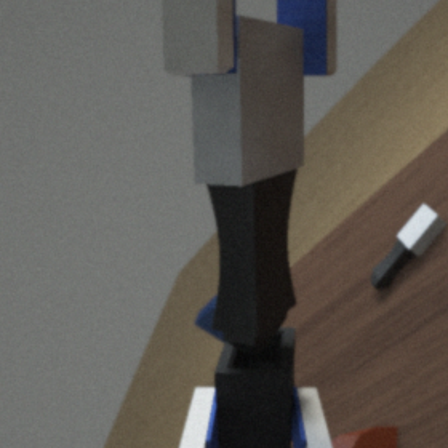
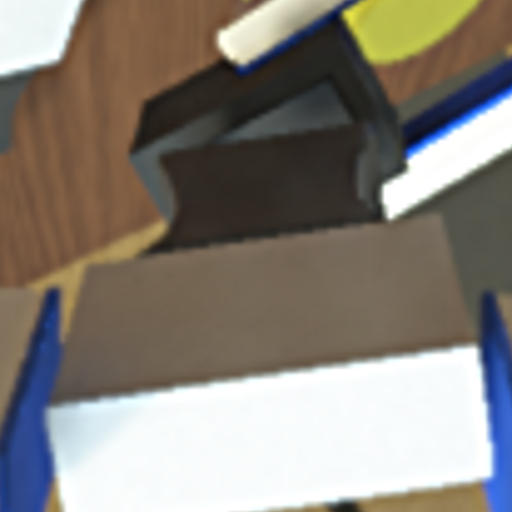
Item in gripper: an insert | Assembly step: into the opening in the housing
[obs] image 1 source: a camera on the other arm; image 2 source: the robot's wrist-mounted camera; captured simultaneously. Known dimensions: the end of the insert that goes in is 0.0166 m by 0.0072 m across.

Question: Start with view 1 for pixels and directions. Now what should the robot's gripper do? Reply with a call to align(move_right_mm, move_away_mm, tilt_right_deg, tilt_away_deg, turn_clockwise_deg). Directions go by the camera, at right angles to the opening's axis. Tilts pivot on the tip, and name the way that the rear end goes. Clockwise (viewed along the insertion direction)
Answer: align(0.3, 0.1, 0, 0, -20)
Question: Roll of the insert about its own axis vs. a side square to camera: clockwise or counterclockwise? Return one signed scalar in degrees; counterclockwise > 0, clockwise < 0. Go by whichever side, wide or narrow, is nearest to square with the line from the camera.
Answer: -26
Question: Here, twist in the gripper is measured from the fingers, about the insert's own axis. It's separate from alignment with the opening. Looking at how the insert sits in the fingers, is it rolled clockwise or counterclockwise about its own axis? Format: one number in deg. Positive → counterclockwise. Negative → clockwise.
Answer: 9
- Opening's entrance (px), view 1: (257, 348)
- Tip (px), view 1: (256, 348)
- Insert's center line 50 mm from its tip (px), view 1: (253, 112)
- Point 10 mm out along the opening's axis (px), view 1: (257, 305)
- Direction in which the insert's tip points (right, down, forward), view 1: [0.01, 0.92, 0.40]
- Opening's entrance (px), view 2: (270, 165)
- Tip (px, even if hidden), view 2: (272, 166)
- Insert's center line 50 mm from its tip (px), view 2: (270, 348)
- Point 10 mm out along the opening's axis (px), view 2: (269, 193)
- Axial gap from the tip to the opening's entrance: 0.2 mm
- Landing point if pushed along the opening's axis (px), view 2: (272, 166)
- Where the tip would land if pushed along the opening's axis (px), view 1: (256, 348)
